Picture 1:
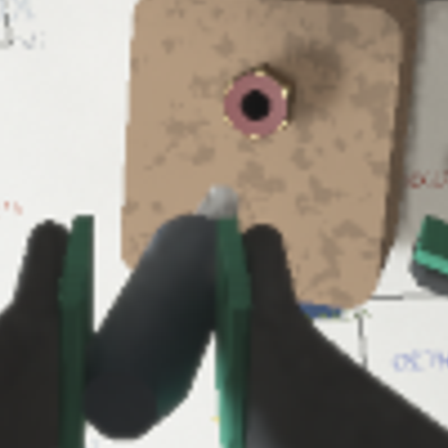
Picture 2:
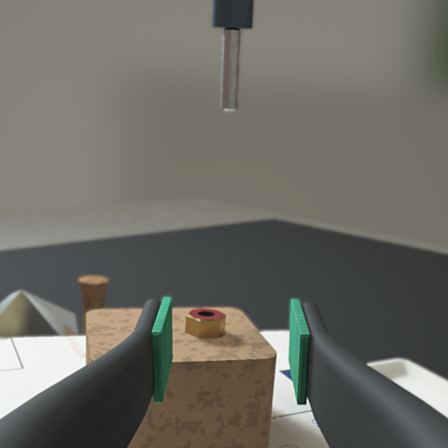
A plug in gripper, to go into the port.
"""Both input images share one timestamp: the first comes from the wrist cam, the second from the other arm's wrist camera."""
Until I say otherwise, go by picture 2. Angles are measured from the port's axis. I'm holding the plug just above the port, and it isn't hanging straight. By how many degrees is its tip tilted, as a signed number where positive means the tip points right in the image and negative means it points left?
2°
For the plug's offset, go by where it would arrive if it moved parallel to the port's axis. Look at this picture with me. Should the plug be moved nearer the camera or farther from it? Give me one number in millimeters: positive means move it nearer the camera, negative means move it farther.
-6.6 mm
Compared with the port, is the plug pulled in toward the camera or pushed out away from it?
Pulled in
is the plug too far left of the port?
no
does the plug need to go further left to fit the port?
yes
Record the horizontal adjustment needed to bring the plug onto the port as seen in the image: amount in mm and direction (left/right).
2.3 mm left
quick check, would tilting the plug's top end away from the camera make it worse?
no
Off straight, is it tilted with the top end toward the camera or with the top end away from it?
Top toward
